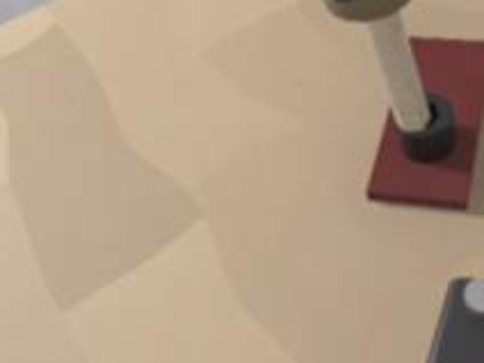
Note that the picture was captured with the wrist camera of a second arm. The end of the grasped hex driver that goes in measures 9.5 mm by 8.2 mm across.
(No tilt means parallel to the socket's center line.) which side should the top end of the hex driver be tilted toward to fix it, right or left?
right
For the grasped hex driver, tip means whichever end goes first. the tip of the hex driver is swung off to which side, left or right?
right
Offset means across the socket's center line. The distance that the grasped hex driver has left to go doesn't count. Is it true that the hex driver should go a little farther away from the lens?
Yes
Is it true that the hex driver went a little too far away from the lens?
No
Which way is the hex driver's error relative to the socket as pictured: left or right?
Left
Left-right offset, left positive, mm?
3.1 mm
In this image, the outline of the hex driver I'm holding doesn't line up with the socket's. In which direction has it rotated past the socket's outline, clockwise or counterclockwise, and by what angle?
Counterclockwise, 11°.
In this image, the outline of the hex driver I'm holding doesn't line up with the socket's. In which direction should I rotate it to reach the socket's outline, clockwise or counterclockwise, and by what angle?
Clockwise, 11°.
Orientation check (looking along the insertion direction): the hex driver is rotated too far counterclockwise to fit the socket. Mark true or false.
True
